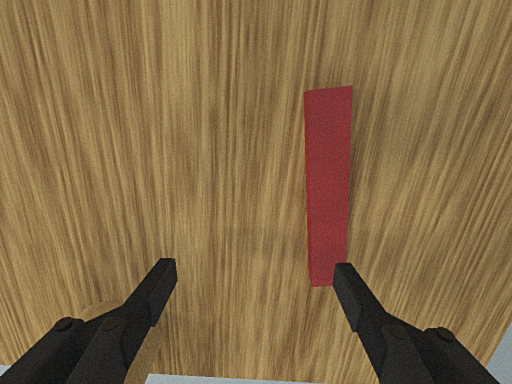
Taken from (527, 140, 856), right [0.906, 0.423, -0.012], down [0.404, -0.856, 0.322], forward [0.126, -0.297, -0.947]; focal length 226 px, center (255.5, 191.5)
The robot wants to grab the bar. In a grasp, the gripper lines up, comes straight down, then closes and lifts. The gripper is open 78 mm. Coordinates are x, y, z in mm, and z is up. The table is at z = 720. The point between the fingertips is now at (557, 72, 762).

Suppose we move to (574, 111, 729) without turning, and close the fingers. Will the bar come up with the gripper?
Yes.
